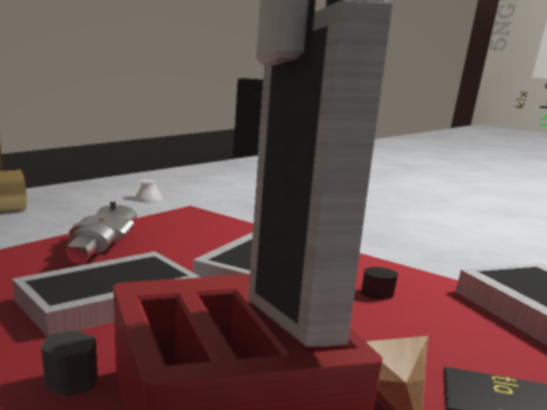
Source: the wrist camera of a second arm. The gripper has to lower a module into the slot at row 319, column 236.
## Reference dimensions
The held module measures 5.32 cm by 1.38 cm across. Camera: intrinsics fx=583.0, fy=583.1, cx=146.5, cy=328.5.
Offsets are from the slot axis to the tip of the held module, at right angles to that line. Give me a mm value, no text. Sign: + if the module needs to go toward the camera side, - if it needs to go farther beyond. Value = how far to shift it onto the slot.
-4.7
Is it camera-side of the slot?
Yes.
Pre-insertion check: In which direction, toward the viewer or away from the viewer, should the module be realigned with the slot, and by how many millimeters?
Away from the viewer, 4.7 mm
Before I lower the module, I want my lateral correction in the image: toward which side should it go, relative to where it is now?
The left.
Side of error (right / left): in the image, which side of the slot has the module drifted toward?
Right
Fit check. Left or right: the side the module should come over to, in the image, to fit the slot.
Left
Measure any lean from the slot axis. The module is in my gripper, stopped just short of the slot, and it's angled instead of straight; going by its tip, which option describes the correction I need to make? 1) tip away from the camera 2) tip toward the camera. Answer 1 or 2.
1
